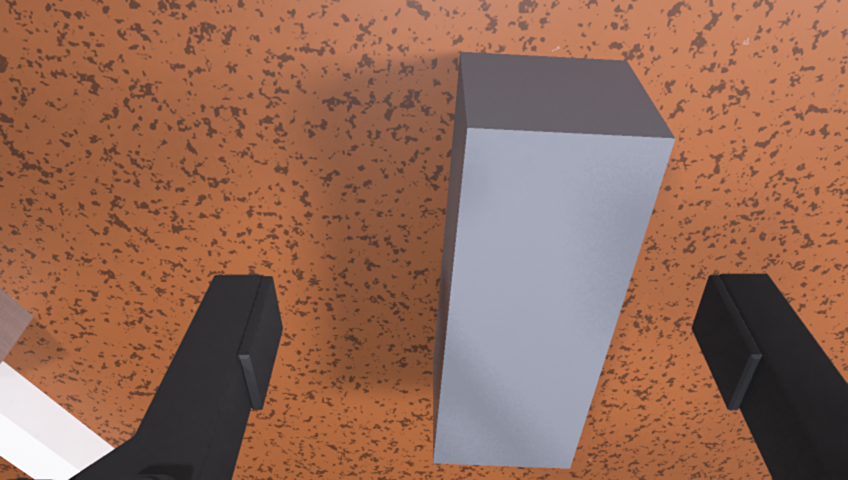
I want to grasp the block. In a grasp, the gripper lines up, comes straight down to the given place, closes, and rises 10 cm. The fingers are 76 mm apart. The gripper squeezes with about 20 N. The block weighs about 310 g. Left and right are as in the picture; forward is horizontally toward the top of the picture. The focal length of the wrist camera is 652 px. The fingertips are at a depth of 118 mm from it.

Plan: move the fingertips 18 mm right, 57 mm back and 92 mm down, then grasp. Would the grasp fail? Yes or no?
No

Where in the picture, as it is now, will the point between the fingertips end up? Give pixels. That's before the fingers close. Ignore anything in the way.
[511, 244]

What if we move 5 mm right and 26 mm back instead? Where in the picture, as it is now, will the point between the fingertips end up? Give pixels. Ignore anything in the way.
[507, 394]

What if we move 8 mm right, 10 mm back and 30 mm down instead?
[512, 246]

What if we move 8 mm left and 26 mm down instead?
[443, 218]

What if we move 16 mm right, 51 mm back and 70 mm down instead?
[514, 270]

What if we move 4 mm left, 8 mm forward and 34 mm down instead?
[462, 166]

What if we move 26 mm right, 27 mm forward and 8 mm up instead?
[682, 205]

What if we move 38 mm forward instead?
[503, 109]
